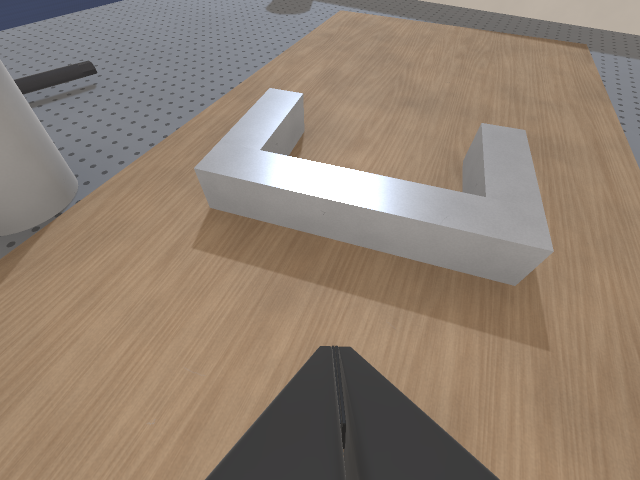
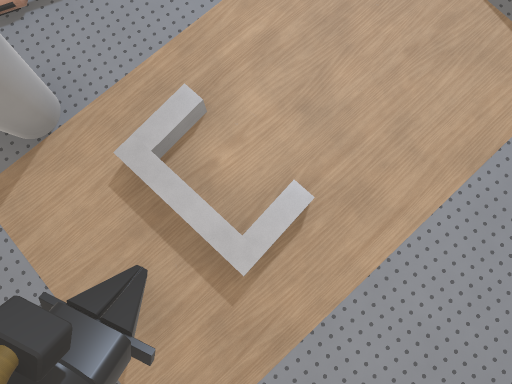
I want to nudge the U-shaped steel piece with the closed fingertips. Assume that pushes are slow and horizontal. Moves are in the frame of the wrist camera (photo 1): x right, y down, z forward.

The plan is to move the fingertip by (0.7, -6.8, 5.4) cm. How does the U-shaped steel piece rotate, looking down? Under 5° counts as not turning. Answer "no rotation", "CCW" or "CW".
CW
